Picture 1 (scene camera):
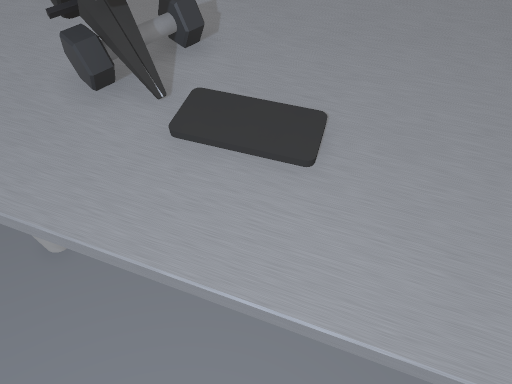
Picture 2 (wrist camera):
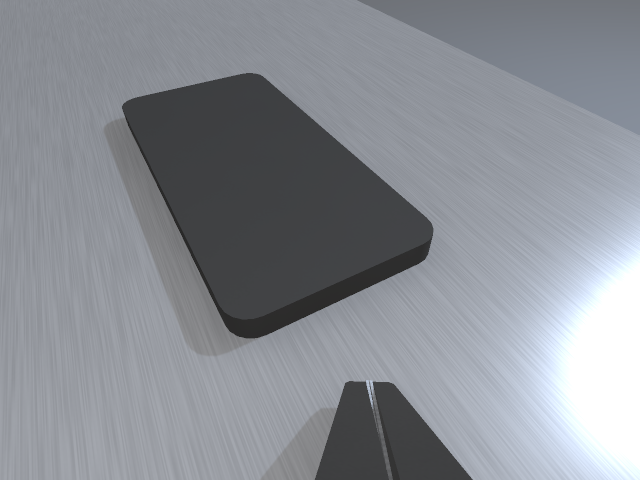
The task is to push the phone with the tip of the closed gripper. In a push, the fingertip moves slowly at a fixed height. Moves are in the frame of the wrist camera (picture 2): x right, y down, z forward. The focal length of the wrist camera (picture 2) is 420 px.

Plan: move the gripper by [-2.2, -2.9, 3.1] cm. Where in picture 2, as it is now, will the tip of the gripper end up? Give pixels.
[289, 263]

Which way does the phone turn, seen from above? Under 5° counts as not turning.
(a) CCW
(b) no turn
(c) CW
b

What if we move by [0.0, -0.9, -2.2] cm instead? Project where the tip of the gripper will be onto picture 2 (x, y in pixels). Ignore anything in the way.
[381, 380]

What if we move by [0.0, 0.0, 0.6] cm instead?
[366, 380]

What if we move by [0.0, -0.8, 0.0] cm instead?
[368, 355]
